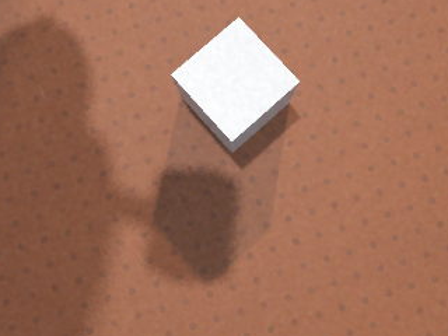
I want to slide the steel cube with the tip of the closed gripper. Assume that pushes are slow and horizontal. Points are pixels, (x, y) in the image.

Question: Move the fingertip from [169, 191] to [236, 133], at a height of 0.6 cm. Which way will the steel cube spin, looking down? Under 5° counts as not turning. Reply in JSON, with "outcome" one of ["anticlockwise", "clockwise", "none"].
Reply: {"outcome": "anticlockwise"}
